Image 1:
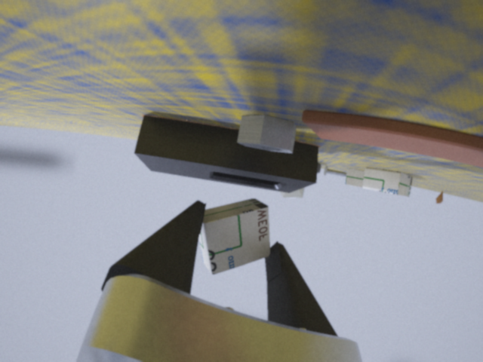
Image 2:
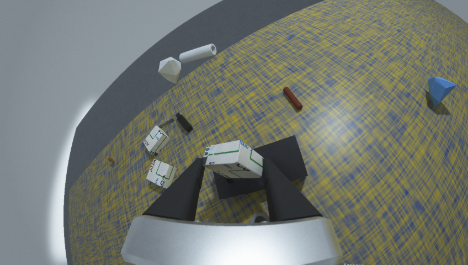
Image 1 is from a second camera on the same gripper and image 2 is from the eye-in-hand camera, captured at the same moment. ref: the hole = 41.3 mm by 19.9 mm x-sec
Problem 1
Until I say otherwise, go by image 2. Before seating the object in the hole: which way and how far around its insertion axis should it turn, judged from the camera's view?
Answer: counterclockwise 17°
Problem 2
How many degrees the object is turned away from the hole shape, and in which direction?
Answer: 17° clockwise
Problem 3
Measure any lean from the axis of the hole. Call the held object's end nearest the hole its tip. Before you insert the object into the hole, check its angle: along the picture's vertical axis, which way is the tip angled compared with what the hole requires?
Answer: Down
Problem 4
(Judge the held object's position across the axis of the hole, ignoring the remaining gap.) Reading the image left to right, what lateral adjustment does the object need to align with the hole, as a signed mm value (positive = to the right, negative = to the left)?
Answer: -7 mm
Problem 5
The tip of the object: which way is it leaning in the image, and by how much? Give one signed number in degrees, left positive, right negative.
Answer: -21°
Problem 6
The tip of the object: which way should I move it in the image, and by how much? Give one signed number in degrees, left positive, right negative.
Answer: 21°
